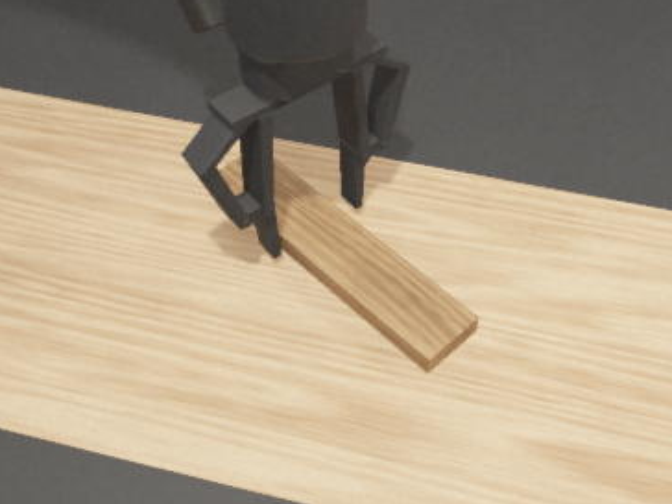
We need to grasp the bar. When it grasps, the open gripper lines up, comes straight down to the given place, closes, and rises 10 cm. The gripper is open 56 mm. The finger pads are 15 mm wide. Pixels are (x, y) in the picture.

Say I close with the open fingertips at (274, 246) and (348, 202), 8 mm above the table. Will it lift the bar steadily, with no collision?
Yes.
